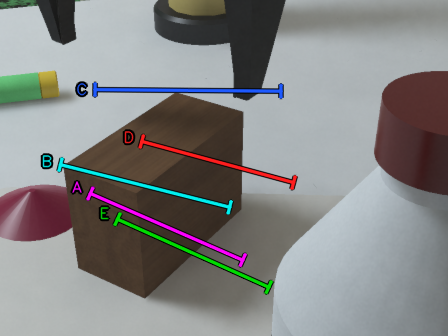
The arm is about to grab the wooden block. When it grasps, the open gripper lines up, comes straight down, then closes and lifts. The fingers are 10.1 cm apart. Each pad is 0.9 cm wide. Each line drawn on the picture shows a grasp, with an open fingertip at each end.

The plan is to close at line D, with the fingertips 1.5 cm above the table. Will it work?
No
